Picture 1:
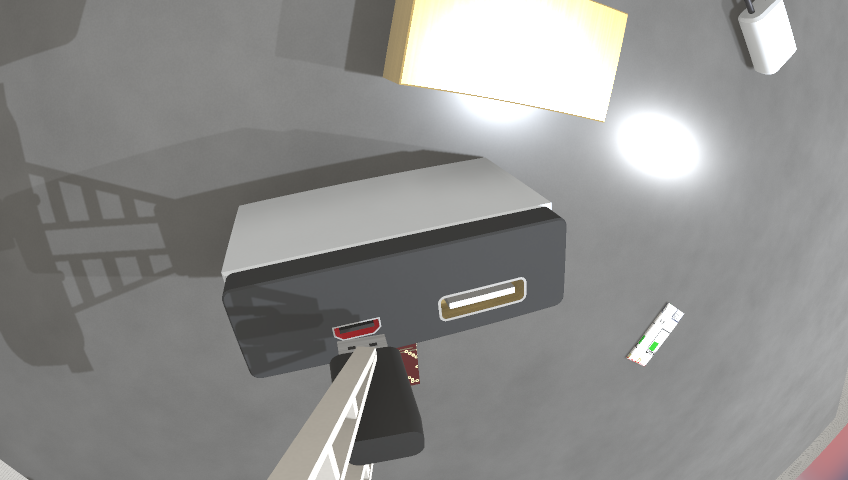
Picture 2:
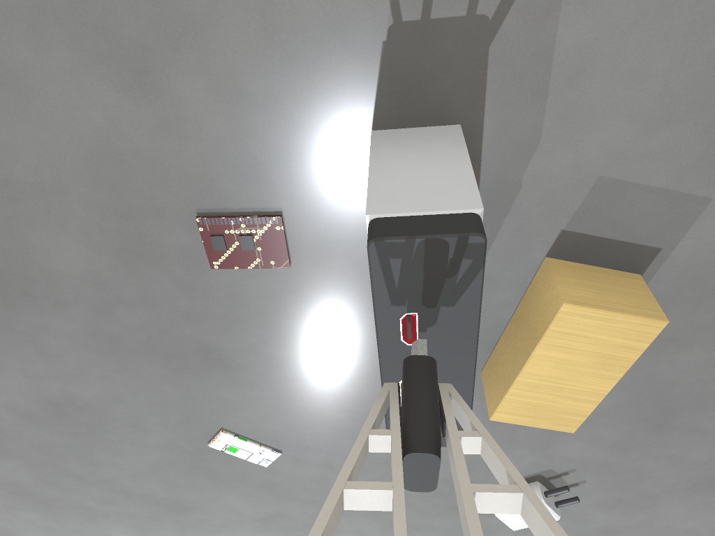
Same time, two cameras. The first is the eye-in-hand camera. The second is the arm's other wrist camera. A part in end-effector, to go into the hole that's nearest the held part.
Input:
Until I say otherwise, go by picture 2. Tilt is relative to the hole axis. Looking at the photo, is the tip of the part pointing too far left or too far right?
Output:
It's pointing too far right.
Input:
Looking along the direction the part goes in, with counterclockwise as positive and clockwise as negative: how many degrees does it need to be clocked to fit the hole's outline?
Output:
4°
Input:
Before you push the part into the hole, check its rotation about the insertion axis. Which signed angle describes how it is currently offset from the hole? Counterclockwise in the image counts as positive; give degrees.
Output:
-4°
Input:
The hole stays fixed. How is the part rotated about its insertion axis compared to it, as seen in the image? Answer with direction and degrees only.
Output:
clockwise 4 degrees
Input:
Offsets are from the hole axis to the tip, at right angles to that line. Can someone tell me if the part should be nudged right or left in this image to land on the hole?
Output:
It should be nudged left.
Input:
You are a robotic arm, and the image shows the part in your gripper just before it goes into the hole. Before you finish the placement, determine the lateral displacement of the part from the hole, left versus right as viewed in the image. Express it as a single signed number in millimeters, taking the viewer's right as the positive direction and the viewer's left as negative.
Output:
+2.5 mm
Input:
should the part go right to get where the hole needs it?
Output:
no
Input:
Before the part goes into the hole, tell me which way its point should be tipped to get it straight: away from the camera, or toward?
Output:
Toward
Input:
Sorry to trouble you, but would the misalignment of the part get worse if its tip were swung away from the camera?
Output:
Yes
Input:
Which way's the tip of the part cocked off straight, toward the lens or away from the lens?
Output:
Away
